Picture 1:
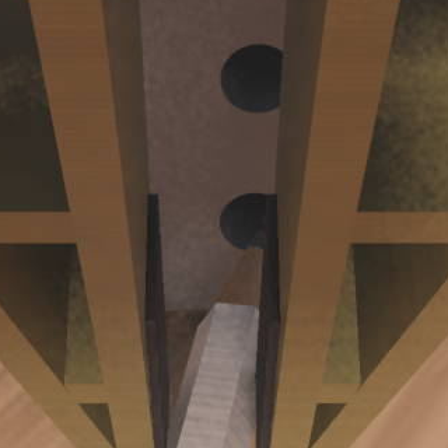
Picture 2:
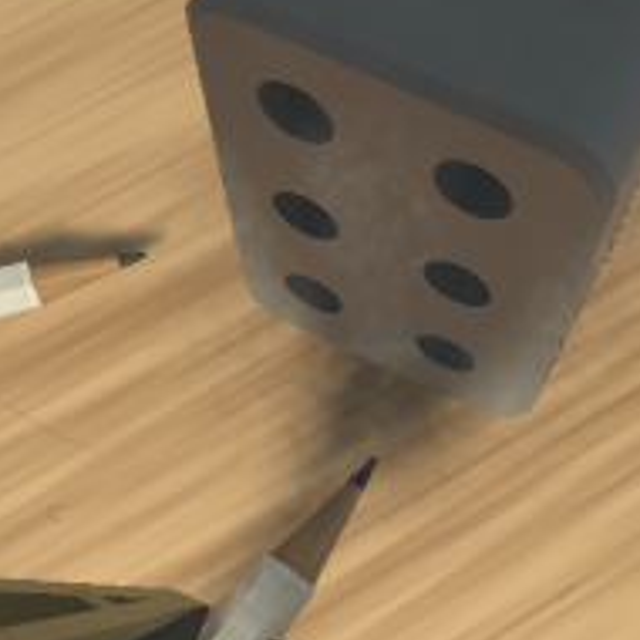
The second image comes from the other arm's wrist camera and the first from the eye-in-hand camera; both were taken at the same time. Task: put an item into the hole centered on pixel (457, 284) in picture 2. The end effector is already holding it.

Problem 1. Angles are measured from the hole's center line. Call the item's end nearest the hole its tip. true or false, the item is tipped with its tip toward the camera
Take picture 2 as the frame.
true
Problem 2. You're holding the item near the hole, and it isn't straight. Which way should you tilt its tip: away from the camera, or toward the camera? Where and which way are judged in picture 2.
away
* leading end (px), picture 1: x=260, y=232
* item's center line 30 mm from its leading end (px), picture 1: x=220, y=392
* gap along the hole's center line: 24 mm
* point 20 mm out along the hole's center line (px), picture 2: x=391, y=412
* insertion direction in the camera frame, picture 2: [0.44, -0.88, 0.20]
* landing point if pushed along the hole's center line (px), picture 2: x=451, y=310
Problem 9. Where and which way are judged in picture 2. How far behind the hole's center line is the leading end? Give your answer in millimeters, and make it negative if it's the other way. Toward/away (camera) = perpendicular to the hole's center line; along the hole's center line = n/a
8
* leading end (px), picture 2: x=376, y=458
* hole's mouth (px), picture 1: x=258, y=79
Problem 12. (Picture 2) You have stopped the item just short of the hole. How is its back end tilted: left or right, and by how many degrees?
Left, 10°
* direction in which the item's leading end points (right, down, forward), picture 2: [0.58, -0.79, 0.17]
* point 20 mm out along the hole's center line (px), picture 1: x=262, y=158
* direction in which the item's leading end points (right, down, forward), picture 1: [0.17, -0.66, 0.73]
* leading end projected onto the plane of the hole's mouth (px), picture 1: x=255, y=132
